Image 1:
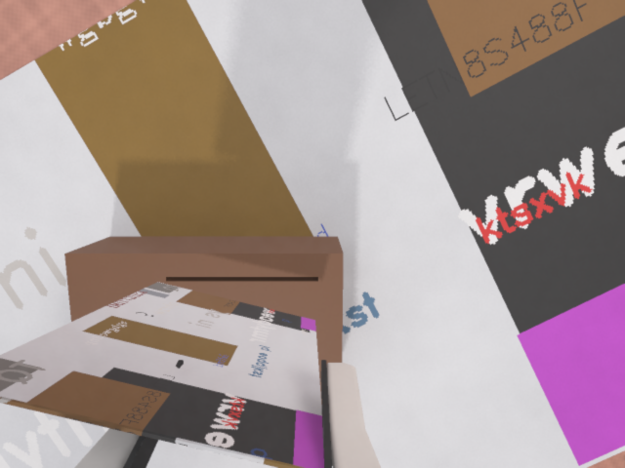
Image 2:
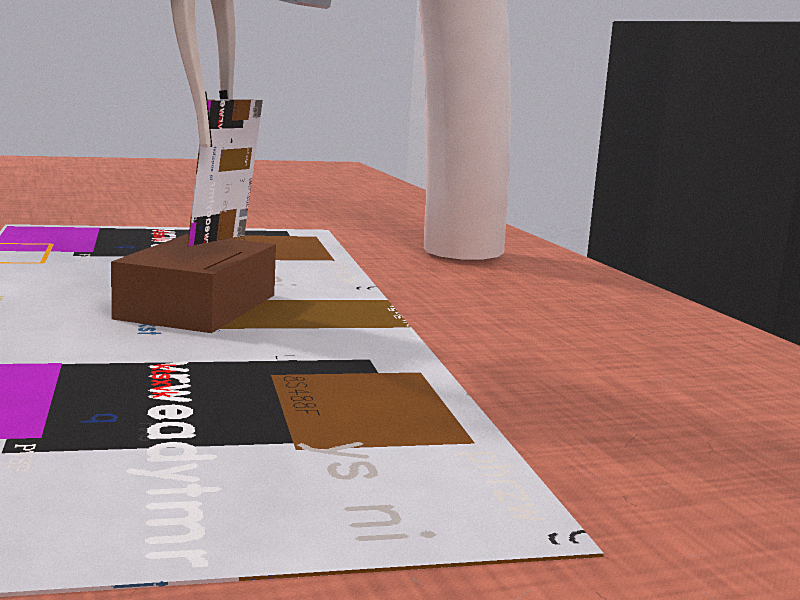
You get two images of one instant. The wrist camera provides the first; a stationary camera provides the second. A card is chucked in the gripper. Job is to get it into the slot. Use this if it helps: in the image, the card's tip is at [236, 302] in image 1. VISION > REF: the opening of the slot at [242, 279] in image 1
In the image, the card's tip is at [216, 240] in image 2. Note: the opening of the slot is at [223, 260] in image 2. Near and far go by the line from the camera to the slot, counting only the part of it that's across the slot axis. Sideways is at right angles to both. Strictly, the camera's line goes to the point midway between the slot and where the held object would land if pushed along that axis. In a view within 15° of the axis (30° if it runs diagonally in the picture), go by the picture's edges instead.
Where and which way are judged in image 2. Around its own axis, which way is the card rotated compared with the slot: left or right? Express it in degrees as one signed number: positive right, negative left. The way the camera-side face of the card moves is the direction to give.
-14
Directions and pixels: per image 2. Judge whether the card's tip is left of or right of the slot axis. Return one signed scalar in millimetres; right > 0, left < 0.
-4
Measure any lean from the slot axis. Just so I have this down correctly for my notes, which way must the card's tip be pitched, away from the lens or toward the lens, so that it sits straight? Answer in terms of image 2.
Toward
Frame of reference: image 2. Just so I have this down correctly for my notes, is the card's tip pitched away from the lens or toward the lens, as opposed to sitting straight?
Away
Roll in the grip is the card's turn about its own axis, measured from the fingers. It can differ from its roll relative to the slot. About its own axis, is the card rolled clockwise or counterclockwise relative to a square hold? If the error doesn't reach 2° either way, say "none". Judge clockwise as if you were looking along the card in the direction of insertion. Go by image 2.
Clockwise
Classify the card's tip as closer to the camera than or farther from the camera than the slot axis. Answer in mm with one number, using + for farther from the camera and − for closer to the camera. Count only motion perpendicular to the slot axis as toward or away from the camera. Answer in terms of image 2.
2
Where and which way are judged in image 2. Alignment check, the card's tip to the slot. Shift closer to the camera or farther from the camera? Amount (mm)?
Closer, 2 mm
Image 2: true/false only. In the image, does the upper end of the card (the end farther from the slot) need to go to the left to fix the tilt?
true
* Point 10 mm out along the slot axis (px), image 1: [237, 287]
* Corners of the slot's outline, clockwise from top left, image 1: [167, 276], [316, 276], [316, 281], [167, 281]
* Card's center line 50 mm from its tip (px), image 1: [199, 349]
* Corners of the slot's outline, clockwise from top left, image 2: [203, 268], [240, 252], [242, 252], [206, 269]
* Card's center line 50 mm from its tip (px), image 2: [227, 160]
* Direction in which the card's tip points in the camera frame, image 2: [-0.17, 0.94, 0.29]
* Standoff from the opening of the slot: 12 mm
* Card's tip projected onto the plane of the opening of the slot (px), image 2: [216, 259]
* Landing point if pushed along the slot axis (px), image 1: [242, 291]
